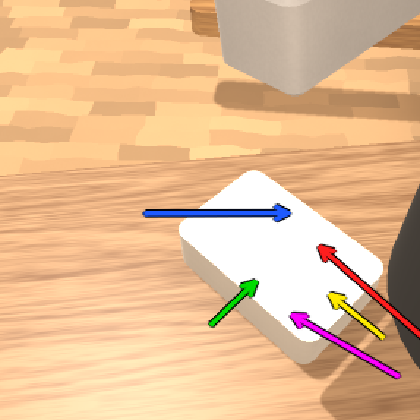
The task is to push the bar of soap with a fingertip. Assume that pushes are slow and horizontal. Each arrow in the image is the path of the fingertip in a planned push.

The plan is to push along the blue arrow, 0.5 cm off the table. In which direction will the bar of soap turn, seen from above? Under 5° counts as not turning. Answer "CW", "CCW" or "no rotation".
CW
